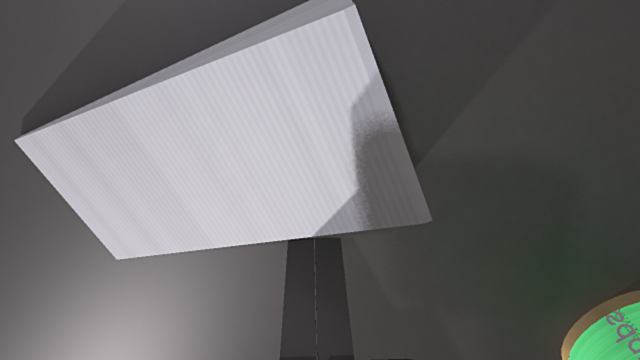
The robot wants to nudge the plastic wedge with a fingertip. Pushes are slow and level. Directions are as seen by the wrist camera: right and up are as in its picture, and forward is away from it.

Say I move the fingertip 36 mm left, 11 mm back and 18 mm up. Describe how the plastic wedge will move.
It slides, and turns clockwise by about 30° (seen from above).
